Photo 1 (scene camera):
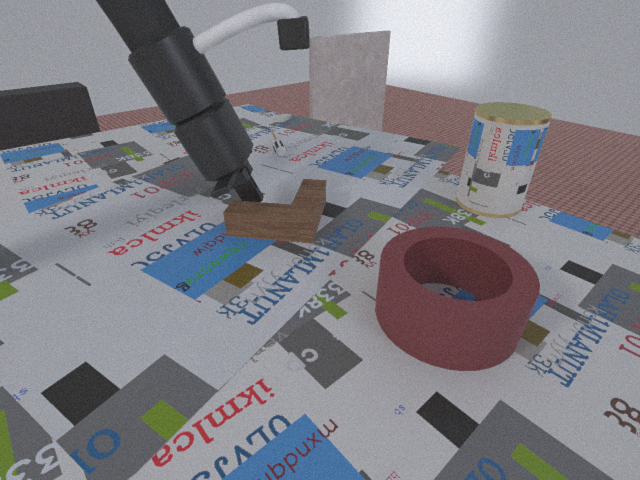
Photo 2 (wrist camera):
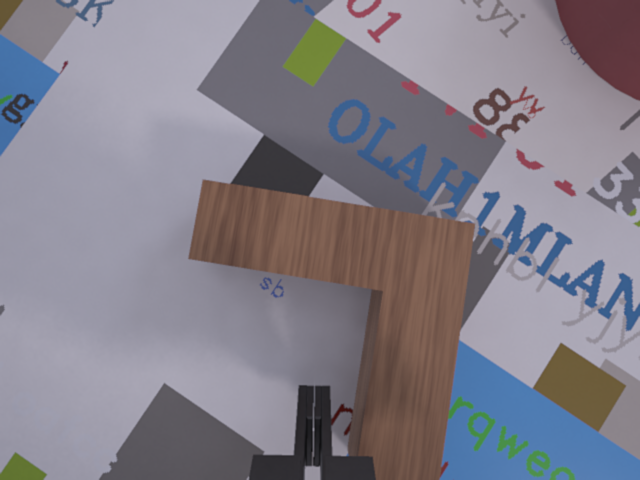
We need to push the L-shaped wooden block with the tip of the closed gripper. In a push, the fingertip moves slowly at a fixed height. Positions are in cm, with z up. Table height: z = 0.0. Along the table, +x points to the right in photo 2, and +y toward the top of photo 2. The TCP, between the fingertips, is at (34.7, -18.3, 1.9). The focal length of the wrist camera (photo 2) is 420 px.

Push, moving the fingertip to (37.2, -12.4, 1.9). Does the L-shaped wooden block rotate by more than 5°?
No

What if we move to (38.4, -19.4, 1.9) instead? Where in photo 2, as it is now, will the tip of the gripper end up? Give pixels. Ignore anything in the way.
(420, 441)
